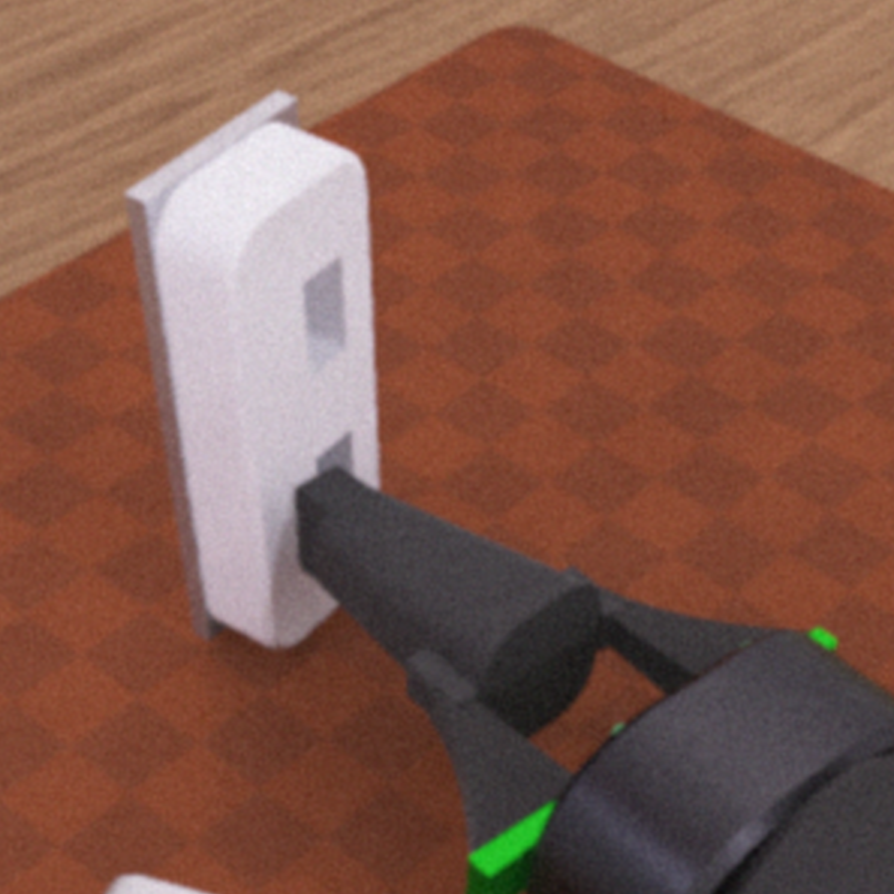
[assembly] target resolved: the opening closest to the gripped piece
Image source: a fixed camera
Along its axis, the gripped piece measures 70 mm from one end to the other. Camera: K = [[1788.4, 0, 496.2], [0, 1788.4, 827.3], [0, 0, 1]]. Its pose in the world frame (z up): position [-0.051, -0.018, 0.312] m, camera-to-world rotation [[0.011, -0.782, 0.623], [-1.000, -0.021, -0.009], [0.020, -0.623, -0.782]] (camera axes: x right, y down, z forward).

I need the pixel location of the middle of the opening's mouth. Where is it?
(336, 484)
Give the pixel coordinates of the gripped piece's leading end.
(316, 515)
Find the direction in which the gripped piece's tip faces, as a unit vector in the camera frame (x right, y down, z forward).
[-0.71, -0.54, 0.45]
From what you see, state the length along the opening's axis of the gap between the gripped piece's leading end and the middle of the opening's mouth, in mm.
2 mm
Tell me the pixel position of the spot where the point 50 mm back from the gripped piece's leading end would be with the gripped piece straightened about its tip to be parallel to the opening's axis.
(498, 606)
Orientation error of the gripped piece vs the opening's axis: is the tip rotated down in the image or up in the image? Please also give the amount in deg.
Up, 6 degrees
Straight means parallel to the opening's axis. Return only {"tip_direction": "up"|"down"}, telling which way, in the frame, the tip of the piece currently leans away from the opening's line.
{"tip_direction": "up"}
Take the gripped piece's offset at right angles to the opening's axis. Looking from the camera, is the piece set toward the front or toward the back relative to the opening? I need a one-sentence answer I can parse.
It is set toward the front.
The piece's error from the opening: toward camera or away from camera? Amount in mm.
Toward camera, 6 mm.
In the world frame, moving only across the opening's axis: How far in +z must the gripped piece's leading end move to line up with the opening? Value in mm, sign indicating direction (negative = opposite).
1
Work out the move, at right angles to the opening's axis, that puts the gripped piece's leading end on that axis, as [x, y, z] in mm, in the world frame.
[8.5, -5.7, 0.9]
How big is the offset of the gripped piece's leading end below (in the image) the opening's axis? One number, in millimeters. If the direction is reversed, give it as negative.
8
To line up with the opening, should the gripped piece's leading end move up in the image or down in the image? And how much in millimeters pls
Up, 8 mm
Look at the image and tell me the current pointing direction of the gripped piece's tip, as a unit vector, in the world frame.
[0.69, 0.72, -0.03]
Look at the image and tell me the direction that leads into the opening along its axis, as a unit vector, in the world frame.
[0.56, 0.83, 0.00]
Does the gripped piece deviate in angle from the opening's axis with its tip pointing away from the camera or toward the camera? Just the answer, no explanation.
Away
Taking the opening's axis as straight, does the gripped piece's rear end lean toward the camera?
Yes
